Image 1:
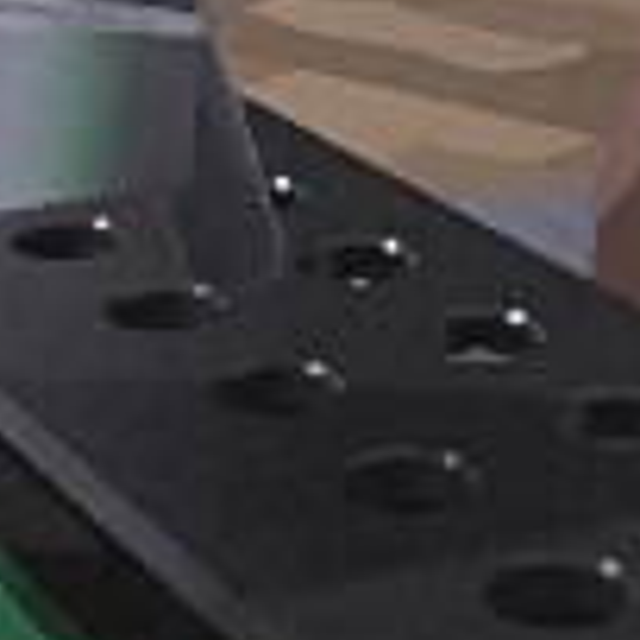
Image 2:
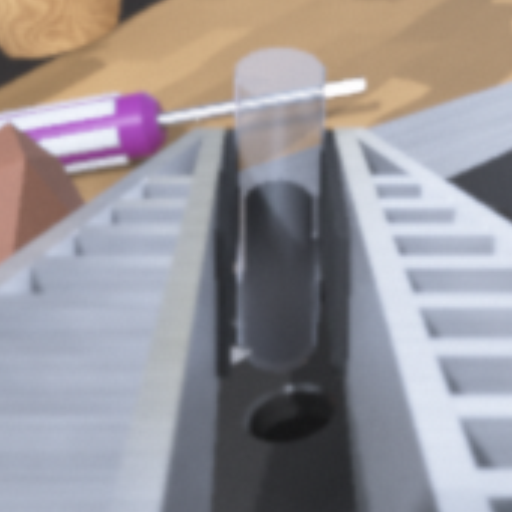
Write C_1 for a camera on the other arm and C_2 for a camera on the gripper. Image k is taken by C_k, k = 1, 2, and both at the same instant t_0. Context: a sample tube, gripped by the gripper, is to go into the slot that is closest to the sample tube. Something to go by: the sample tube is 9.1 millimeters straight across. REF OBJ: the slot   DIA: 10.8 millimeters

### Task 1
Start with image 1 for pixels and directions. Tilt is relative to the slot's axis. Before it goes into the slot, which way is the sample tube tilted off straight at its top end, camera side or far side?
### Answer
Camera side

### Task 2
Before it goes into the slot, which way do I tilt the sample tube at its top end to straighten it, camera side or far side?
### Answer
Far side

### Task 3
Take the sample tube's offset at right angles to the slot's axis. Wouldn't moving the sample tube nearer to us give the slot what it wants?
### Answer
No

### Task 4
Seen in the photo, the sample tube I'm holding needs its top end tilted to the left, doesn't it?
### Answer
No

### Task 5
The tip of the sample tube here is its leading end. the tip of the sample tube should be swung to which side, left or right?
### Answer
left

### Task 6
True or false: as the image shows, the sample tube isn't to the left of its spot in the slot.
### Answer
False
